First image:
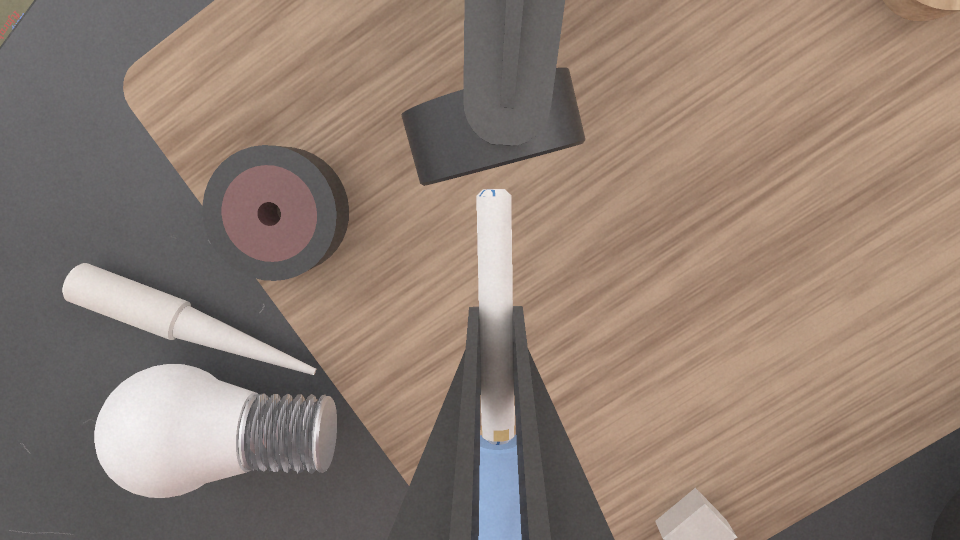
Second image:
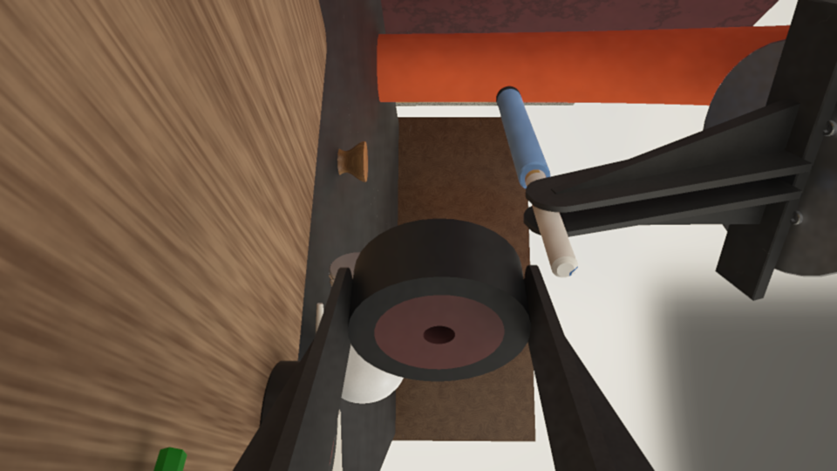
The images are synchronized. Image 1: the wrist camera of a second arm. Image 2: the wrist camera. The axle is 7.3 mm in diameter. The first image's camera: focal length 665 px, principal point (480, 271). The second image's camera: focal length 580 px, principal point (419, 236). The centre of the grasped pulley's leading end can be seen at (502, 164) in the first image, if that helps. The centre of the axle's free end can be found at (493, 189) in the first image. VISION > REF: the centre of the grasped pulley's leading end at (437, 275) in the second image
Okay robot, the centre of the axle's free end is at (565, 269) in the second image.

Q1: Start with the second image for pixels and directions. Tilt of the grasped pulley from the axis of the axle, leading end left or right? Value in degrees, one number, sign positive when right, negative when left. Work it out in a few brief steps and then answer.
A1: Leading end at (437, 275)
10 mm back along its center line: (438, 306)
If it were straight, that would be at (438, 299)
The difference has a component of 1.4 px left
At about 3.98 px/mm, that's 1.4 / 3.98 = 0.4 mm
Its rear end leans asin(0.4 / 10) = 2° that way, so its leading end points right
Final answer: 2
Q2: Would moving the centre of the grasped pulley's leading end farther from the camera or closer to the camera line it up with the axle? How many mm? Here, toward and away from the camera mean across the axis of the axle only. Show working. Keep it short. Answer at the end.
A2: The second image: leading end at (437, 275), axle at (565, 269)
The first image: leading end at (502, 164), axle at (493, 189)
Let g be the gap along the axis, d the offset away from the second image's camera, and s the offset to the right in the second image
s ≈ -33.6 mm
In the second image it looks -8.2 mm out along the axis: 0.62 g + 0.78 d + 0.13 s = -8.2
In the first image it looks 6.3 mm out along the axis: 1.0 g - 0.01 d - 0.03 s = 6.3
Solving: g = 5.2 mm, d = -9.0 mm
Final answer: farther, 9.0 mm
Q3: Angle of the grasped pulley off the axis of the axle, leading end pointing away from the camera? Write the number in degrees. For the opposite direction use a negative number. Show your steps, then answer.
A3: Leading end at (437, 275)
10 mm back along its center line: (438, 306)
If it were straight, that would be at (438, 299)
The difference has a component of 7.3 px farther from the camera
At about 3.16 px/mm, that's 7.3 / 3.16 = 2.3 mm
Its rear end leans asin(2.3 / 10) = 13° that way, so its leading end points closer to the camera
Final answer: -13
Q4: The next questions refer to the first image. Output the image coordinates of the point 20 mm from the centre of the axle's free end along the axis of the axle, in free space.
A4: (491, 90)
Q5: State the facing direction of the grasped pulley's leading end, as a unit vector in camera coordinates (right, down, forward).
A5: [0.25, 0.95, 0.15]
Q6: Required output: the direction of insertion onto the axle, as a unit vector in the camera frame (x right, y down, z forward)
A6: [0.02, 0.99, 0.15]
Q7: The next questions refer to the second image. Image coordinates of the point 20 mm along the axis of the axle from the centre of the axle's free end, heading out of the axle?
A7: (581, 318)
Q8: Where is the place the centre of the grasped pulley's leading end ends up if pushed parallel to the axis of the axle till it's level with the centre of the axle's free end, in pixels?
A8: (437, 264)
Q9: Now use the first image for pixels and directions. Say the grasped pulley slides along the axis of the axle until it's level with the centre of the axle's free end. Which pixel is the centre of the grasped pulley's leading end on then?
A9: (503, 184)
